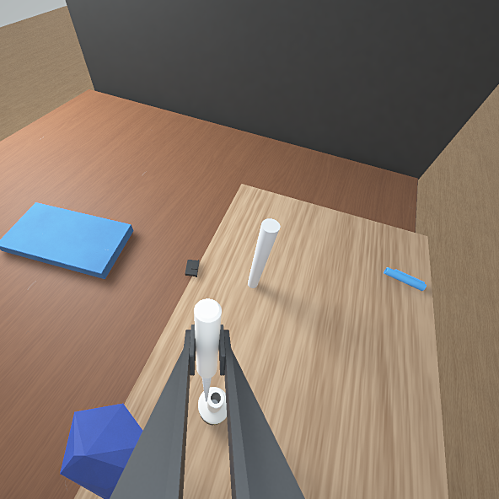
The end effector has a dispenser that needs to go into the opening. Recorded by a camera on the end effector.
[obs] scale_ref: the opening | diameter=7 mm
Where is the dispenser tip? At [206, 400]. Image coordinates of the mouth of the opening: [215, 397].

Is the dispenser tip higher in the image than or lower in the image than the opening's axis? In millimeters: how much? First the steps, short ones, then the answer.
Bottom at [206, 400], opening at [215, 397]
Gap along the axis ≈ 14.8 mm
Pushed straight in, it lands at [206, 402]
Its miss has a component of 5.1 px toward the bottom of the picture
Scale that way ≈ 1.69 px/mm
Offset = 5.1 / 1.69 = 3.0 mm
Answer: Lower, 3.0 mm
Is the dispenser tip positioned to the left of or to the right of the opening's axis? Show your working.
Bottom at [206, 400], opening at [215, 397]
Gap along the axis ≈ 14.8 mm
Pushed straight in, it lands at [206, 402]
Its miss has a component of 9.5 px to the left
Scale that way ≈ 1.46 px/mm
Offset = 9.5 / 1.46 = 6.5 mm
Answer: Left
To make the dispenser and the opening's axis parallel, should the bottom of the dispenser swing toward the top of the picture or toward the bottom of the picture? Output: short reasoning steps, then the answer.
Bottom at [206, 400]
50 mm back along its center line: [206, 367]
If it were straight, that would be at [206, 390]
The difference has a component of 22.9 px toward the top of the picture
At about 2.26 px/mm, that's 22.9 / 2.26 = 10.1 mm
Its rear end leans asin(10.1 / 50) = 12° that way, so its bottom points toward the bottom of the picture
Answer: Up
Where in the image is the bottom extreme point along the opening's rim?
[215, 403]
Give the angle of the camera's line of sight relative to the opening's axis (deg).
6°
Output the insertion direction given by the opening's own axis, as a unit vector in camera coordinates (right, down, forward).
[0.00, 0.58, 0.82]
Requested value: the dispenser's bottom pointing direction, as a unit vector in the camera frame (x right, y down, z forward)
[-0.01, 0.73, 0.68]
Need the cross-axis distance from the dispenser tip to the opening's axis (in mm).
7.2 mm
